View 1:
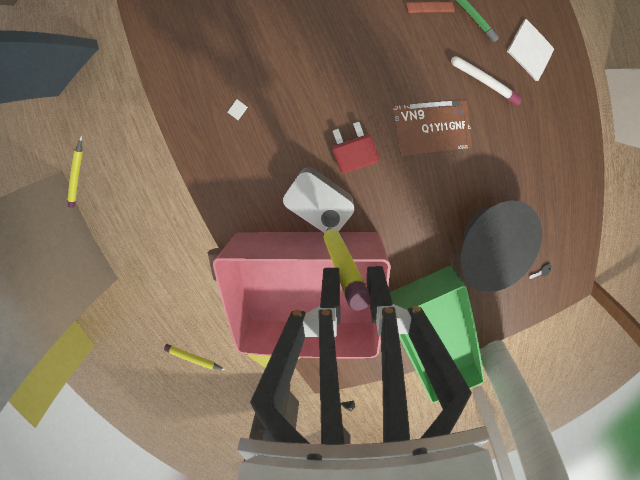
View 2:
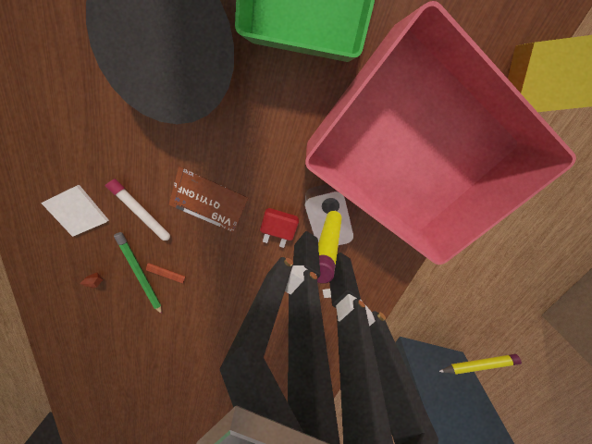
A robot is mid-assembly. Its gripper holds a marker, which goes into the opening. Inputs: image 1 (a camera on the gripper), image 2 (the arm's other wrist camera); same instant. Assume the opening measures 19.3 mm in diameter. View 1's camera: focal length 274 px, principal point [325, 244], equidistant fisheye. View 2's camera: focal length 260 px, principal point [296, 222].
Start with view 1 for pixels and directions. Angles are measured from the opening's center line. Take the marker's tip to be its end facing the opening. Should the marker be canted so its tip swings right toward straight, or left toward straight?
Right
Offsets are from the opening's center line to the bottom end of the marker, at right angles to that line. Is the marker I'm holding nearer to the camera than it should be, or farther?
It's farther than it should be.
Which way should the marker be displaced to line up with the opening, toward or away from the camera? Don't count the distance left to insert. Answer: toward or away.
toward
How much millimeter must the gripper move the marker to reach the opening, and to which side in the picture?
2 mm to the right
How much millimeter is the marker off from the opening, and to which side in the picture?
2 mm to the left
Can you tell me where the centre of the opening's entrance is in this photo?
[330, 218]
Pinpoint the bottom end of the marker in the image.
[327, 227]
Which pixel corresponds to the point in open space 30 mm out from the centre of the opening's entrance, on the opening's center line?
[329, 230]
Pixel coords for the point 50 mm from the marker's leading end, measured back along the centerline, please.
[337, 250]
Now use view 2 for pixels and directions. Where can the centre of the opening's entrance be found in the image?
[330, 206]
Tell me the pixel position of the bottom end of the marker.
[335, 210]
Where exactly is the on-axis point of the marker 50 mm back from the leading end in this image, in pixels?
[331, 229]
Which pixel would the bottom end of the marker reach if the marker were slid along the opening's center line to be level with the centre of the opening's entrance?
[334, 204]
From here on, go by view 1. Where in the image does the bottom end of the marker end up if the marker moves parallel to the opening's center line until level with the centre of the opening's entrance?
[328, 222]
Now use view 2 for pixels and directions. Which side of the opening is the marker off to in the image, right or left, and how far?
Right, 4 mm
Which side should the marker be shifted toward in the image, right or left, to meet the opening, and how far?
Left, 4 mm
